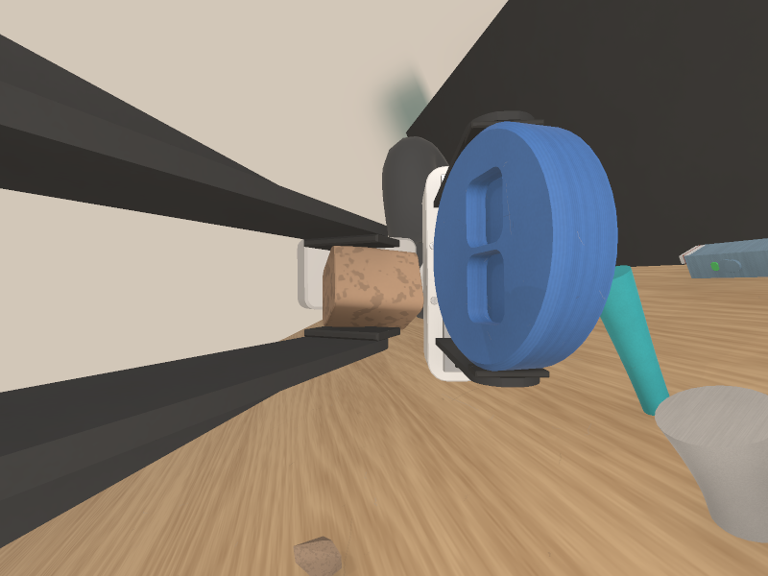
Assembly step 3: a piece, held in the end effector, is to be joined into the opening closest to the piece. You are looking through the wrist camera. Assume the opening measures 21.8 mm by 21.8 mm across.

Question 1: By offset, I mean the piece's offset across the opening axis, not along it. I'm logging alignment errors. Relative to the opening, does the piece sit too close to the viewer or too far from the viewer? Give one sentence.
It sits too far from the viewer.
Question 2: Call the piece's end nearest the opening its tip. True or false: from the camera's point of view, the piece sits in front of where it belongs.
False
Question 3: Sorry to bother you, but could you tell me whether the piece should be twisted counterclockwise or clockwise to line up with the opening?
Clockwise
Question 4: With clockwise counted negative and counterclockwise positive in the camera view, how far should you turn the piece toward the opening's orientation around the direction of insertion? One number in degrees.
-26°
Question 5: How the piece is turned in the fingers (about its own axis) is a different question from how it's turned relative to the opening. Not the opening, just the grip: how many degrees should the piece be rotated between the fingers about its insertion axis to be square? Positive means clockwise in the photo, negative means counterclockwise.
28°
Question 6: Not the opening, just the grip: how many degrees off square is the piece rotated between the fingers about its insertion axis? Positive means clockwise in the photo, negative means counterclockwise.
-28°
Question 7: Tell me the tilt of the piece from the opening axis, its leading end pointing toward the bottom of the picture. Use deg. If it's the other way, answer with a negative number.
+4
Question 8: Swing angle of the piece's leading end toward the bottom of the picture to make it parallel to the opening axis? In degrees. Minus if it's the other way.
-4
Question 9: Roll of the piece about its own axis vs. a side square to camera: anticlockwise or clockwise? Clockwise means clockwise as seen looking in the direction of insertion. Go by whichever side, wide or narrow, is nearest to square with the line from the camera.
Anticlockwise
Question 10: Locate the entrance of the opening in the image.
(484,288)
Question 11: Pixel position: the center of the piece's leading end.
(409,291)
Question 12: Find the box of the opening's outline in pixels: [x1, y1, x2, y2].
[466, 247, 504, 326]
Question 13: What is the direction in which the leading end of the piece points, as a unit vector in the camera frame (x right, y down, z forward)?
[0.95, 0.07, 0.31]
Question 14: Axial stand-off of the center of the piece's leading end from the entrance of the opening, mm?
23.5 mm
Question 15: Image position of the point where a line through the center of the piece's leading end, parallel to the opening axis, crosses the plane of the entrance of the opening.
(482,291)
